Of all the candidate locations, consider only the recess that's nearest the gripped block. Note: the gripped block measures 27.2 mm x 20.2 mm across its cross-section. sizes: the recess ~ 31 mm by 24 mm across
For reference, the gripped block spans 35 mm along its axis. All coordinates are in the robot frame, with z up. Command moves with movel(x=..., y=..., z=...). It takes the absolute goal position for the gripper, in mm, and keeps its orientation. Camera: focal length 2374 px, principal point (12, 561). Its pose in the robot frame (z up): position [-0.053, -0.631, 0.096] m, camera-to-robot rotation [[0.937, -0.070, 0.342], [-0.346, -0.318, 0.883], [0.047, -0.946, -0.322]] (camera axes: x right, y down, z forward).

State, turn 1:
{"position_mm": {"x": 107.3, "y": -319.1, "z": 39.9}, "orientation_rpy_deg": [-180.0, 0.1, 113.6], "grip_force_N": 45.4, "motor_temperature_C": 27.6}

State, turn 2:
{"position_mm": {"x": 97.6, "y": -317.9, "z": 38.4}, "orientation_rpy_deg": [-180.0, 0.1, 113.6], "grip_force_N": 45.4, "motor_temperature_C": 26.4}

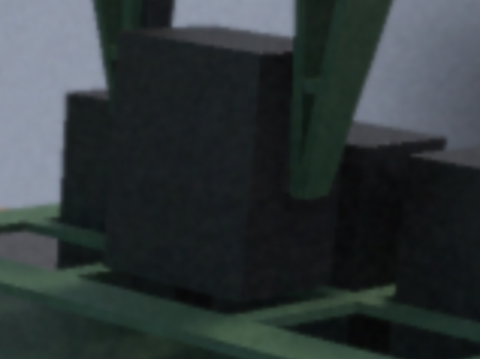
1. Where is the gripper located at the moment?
{"x": 97.6, "y": -317.9, "z": 38.4}

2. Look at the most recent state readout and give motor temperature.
26.4 C

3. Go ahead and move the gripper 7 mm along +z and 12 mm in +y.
movel(x=97.6, y=-305.9, z=45.4)
